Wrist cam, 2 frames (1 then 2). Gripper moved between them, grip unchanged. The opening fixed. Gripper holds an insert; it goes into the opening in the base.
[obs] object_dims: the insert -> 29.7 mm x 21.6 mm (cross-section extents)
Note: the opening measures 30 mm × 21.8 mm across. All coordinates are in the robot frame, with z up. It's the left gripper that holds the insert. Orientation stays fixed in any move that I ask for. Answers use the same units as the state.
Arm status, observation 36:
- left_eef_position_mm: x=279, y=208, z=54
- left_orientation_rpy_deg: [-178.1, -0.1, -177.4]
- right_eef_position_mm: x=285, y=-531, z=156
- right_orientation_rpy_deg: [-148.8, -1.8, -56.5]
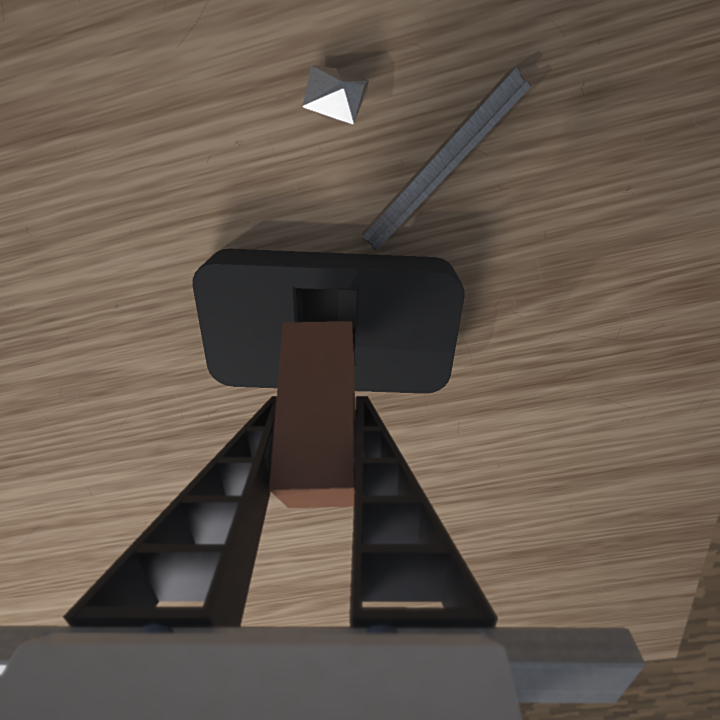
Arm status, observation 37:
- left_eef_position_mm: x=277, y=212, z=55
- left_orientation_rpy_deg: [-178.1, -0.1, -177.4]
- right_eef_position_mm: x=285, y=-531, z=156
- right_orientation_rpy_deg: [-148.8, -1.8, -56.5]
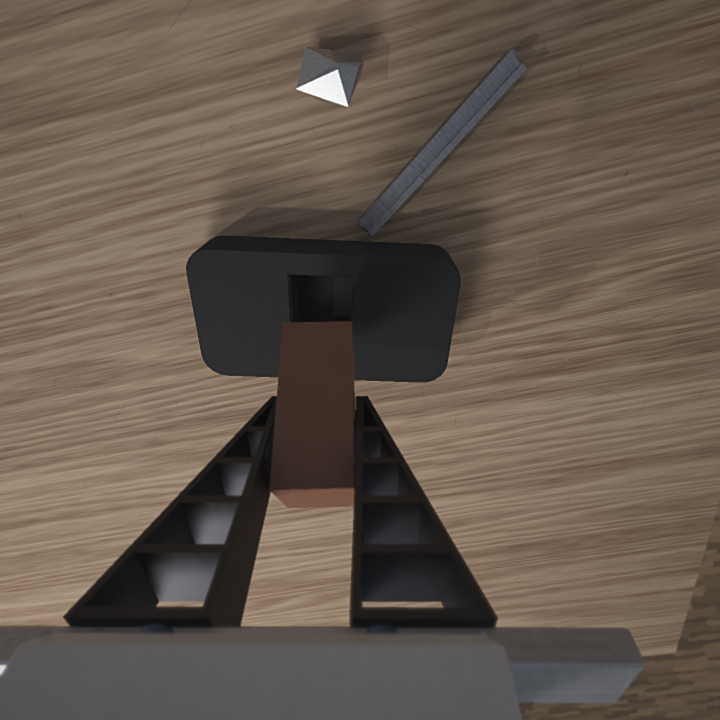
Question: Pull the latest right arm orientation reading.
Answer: [-148.8, -1.8, -56.5]
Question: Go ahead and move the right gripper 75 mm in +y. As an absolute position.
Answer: x=285, y=-456, z=156
